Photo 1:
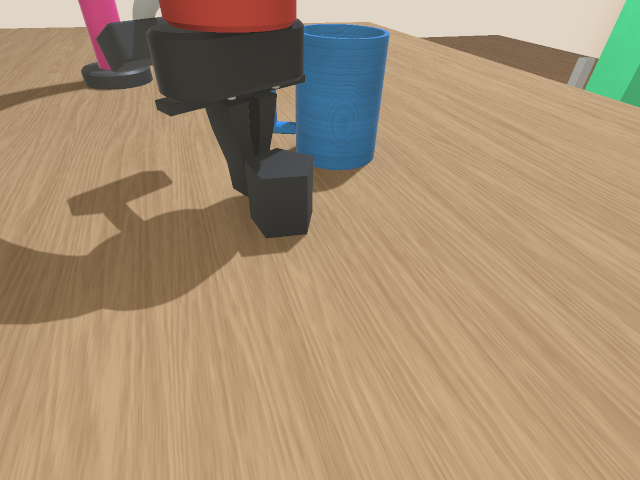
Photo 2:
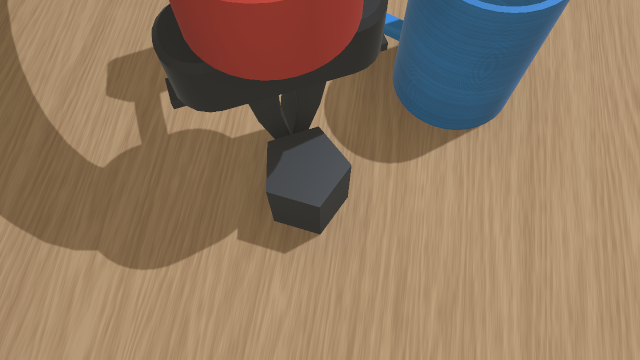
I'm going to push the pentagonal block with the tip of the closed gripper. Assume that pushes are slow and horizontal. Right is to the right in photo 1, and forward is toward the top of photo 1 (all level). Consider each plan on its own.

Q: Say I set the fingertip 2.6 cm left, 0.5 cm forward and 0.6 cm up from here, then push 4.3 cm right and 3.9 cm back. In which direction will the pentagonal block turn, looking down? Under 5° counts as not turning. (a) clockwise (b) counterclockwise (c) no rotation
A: b

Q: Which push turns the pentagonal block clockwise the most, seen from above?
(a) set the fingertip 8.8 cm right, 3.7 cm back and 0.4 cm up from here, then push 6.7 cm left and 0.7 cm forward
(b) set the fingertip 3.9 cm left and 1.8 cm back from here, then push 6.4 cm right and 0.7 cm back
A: (a)

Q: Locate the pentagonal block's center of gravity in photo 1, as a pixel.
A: (282, 193)
